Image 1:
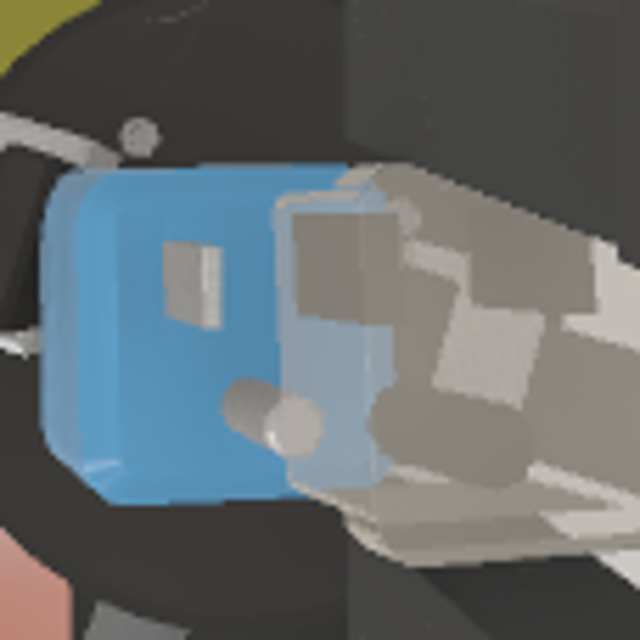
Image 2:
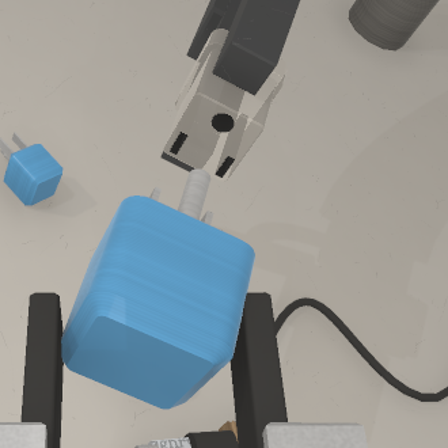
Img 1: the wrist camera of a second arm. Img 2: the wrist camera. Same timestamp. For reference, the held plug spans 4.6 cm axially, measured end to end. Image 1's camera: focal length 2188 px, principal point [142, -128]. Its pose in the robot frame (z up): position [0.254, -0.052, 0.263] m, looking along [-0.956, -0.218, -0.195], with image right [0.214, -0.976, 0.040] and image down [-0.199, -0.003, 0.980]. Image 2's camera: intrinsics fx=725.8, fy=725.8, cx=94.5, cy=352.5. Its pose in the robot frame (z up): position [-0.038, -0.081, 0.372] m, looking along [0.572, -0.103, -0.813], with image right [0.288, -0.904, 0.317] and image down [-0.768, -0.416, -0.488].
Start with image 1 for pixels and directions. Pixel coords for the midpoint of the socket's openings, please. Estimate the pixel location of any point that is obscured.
[400, 334]
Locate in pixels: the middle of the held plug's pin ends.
[294, 351]
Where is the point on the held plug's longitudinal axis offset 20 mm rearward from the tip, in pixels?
[236, 332]
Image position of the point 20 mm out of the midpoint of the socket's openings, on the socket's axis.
[315, 322]
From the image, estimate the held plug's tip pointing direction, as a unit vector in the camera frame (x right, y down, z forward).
[0.18, -0.13, -0.97]
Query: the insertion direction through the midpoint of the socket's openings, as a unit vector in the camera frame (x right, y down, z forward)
[0.22, -0.15, -0.96]
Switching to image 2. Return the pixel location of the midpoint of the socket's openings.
[211, 140]
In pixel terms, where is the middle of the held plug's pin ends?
[188, 193]
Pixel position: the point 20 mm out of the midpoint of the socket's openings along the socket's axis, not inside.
[191, 197]
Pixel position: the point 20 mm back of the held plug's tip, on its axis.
[167, 262]
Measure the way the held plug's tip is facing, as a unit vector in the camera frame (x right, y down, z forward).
[0.28, -0.81, 0.51]
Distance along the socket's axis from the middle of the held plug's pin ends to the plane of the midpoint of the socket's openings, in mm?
21.5 mm
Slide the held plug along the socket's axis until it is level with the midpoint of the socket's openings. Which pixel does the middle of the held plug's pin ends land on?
[210, 131]
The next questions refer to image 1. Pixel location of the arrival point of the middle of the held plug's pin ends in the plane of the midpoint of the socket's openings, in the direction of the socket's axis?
[382, 369]
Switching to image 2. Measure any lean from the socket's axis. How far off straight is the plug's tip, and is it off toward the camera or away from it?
1.9°, toward the camera
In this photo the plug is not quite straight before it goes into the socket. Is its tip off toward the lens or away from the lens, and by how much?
Toward the lens, 1.9°
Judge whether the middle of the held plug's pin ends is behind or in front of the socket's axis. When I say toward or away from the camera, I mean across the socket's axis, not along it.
in front
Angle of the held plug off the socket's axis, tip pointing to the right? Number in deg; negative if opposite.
-1.6
